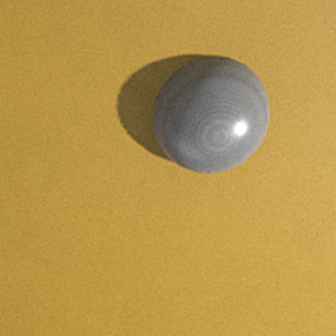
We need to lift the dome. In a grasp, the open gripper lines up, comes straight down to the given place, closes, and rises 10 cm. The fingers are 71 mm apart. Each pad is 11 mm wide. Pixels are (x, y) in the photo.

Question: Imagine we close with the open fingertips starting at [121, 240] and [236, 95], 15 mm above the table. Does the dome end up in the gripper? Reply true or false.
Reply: false
